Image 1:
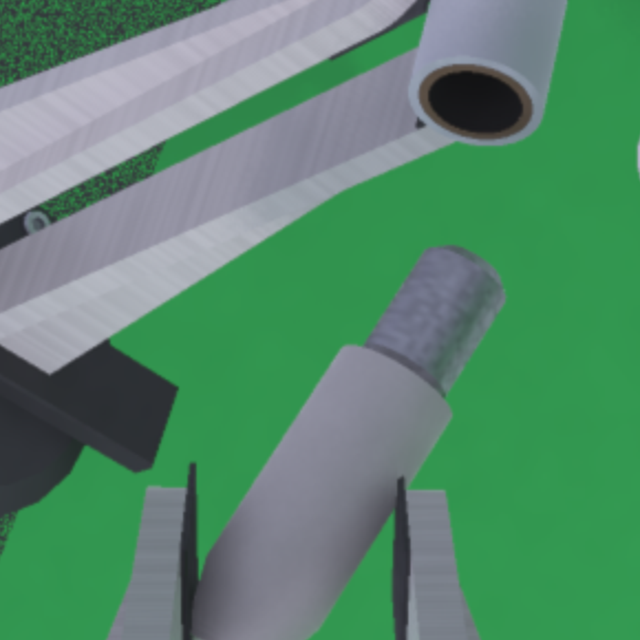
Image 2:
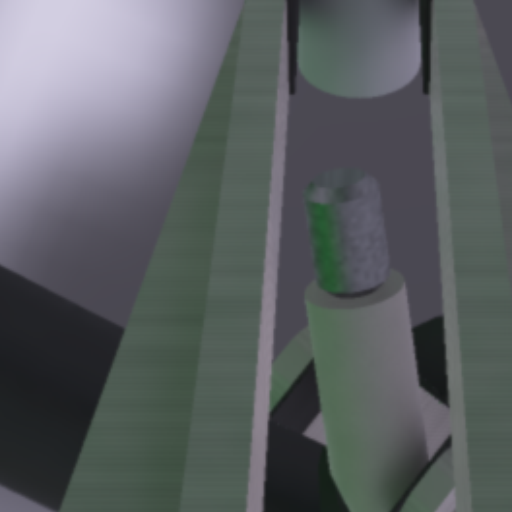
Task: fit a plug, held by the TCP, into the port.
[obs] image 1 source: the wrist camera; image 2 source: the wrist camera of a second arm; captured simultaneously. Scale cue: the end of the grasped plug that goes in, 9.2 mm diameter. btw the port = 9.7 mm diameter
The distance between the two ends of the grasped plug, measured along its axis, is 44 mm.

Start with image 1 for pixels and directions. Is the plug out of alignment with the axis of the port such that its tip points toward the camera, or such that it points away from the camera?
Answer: Toward
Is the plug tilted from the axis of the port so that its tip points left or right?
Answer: Right
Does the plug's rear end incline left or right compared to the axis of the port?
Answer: Left
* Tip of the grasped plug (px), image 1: (471, 265)
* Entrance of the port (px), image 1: (475, 102)
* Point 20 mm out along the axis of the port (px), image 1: (437, 265)
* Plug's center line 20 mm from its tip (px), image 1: (362, 436)
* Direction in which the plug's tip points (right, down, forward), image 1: [0.52, -0.82, 0.24]
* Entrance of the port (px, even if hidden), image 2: (359, 59)
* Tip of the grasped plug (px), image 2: (339, 177)
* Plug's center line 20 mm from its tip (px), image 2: (360, 332)
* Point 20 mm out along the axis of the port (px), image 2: (359, 194)
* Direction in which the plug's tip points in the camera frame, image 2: [-0.13, -0.98, -0.18]
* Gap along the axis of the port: 19 mm
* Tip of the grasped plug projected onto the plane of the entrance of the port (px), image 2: (338, 48)
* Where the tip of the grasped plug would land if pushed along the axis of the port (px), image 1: (506, 108)
